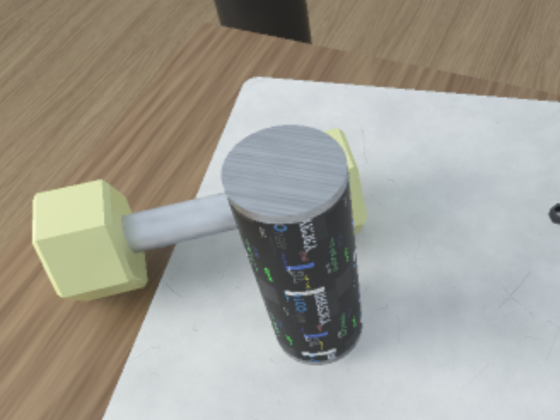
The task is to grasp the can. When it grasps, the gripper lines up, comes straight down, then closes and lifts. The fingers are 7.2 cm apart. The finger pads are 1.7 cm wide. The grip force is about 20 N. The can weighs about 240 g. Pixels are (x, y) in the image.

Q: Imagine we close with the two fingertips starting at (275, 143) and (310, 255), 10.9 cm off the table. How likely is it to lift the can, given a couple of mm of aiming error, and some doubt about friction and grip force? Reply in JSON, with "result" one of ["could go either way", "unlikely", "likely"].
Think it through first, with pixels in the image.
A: Way in: clear.
The fingers overlap it by 2.5 cm from their tips.
Width at the pads: 5.4 cm
Once gripped, the pads press on it head-on.
Weight: about 240 g
Center of mass: (305, 261), 0.1 cm horizontally from the middle of where it's gripped
The pads can hold that.
Answer: {"result": "likely"}
